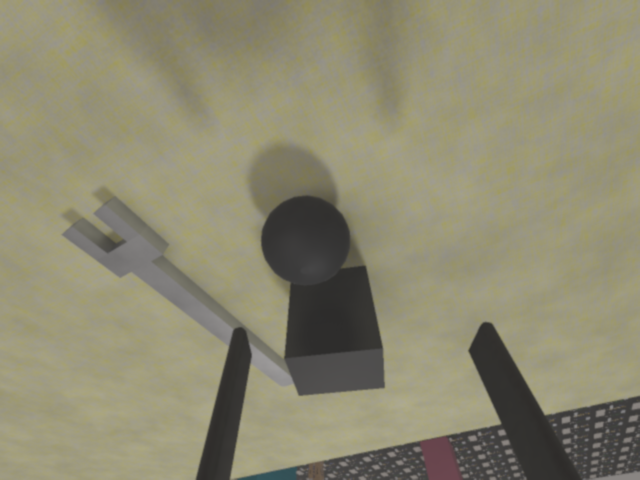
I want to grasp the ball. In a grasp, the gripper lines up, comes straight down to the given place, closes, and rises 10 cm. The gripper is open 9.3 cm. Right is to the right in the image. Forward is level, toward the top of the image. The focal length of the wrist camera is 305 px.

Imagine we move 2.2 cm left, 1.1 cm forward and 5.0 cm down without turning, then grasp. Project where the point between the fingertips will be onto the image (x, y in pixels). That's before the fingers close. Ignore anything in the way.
(308, 244)

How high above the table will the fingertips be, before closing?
4.8 cm

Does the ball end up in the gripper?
No
